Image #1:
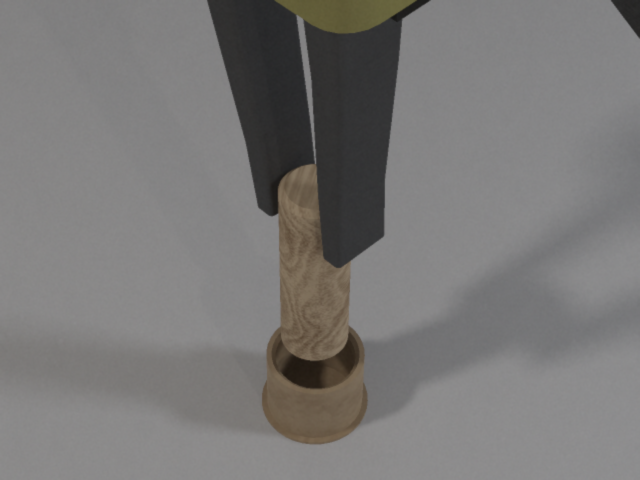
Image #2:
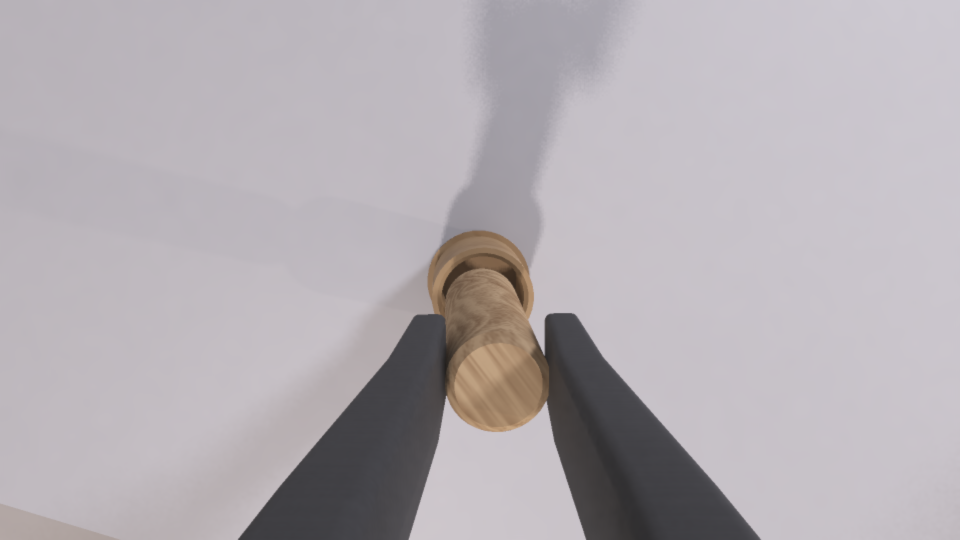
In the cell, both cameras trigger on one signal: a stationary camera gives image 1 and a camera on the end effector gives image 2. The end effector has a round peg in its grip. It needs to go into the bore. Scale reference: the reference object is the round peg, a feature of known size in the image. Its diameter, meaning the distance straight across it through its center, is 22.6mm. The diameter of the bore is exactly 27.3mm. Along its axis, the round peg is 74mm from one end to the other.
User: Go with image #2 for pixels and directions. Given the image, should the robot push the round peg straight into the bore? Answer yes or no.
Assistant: Yes. It's lined up and straight, so slide it straight in.
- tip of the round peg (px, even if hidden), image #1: (314, 337)
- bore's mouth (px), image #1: (315, 353)
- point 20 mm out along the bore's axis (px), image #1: (316, 317)
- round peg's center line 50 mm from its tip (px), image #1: (315, 239)
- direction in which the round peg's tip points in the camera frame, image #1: [-0.01, 0.66, 0.75]
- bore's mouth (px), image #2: (483, 298)
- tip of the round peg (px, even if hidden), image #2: (481, 302)
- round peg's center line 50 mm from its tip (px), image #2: (491, 350)
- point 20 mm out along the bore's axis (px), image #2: (487, 313)
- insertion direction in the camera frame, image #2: [-0.06, -0.19, 0.98]
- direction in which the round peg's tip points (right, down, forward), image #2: [-0.05, -0.19, 0.98]
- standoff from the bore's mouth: 8 mm
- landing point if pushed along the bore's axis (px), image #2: (479, 296)
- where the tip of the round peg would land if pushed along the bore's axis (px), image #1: (314, 350)
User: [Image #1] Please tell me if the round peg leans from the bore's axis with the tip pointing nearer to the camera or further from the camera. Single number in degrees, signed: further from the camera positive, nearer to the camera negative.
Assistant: 0
